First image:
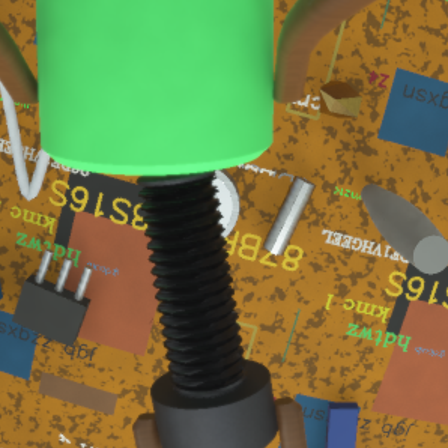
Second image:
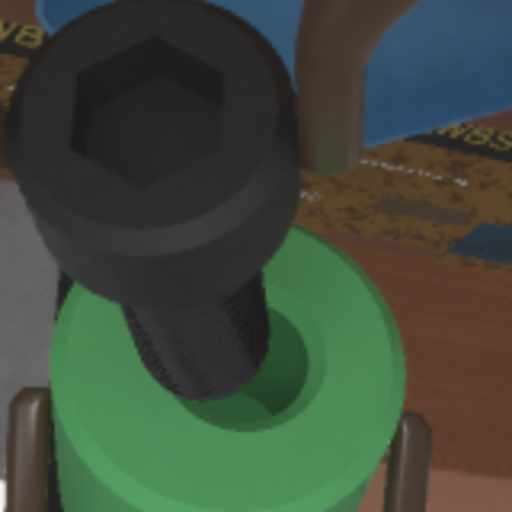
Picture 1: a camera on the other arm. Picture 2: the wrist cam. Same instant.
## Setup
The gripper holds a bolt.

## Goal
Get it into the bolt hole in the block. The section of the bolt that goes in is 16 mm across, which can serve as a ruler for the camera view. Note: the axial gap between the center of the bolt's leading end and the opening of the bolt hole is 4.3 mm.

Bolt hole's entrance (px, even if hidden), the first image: (149, 149)
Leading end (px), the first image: (175, 172)
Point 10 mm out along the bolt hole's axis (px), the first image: (151, 199)
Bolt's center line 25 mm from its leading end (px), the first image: (195, 296)
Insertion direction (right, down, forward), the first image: [0.00, -0.98, -0.17]
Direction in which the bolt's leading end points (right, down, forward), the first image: [-0.14, -0.99, -0.06]
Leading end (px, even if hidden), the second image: (204, 340)
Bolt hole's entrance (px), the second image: (243, 353)
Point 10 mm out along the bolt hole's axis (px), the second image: (250, 316)
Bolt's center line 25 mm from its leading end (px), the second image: (184, 260)
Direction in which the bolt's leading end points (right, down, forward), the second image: [0.00, 0.38, 0.93]
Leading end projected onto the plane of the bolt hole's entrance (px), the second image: (202, 355)
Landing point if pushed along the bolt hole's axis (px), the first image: (174, 150)

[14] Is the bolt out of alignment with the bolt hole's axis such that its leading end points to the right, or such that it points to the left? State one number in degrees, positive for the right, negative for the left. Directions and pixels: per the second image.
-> +7.3

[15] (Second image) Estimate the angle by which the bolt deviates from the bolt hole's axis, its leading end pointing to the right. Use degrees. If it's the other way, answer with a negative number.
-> +7.3

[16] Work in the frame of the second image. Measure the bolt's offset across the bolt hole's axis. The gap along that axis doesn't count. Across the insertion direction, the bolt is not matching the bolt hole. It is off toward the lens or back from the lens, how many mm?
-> Toward the lens, 1.3 mm.

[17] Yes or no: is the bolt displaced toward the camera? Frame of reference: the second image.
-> Yes

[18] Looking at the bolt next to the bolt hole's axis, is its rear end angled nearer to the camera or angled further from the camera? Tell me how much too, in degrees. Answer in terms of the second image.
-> 7.6 degrees nearer

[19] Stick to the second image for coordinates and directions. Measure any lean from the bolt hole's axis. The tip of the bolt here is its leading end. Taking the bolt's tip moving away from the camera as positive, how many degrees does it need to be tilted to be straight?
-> -7.6°

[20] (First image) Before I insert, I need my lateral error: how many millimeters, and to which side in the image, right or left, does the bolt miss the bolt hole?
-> 4.8 mm, right

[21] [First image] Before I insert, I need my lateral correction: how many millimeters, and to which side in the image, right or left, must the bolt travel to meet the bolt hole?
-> 4.8 mm, left

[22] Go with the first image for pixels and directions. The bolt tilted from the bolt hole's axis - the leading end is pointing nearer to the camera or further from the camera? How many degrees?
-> 7.6 degrees further
